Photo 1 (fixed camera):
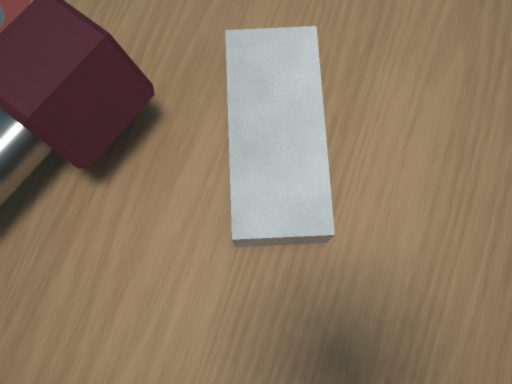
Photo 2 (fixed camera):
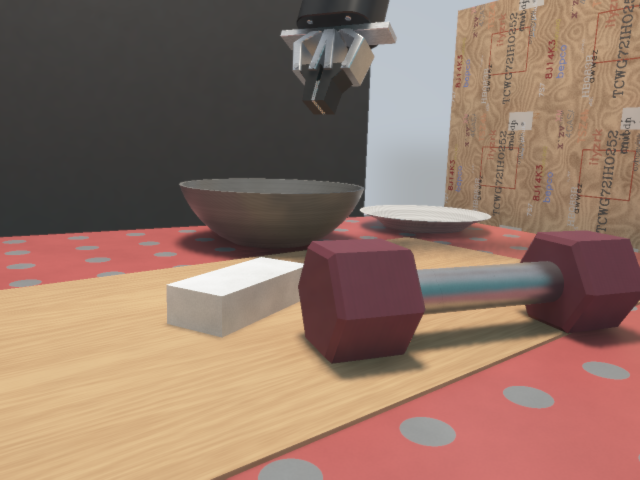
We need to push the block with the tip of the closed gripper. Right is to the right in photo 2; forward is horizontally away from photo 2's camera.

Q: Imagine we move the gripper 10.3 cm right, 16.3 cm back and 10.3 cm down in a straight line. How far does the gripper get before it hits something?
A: About 19.1 cm
